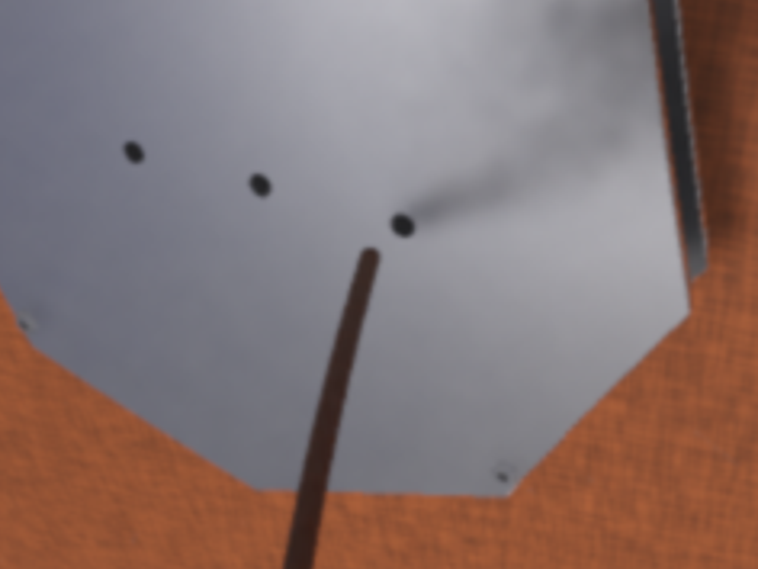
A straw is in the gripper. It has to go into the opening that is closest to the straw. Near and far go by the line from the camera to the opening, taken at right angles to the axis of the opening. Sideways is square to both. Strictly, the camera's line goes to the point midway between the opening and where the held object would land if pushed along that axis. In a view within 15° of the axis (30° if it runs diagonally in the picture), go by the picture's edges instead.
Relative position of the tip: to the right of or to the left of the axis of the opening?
Left
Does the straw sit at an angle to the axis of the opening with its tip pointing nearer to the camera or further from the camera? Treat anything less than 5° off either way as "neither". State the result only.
Further
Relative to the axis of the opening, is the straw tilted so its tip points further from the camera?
Yes
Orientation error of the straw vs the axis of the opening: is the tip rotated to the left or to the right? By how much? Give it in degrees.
Left, 10°
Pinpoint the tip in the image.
(370, 256)
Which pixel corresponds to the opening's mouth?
(402, 225)
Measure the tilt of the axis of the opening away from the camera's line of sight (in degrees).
43°
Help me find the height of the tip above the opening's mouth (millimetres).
10.6 mm
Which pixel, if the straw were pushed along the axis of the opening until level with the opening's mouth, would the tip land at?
(392, 226)
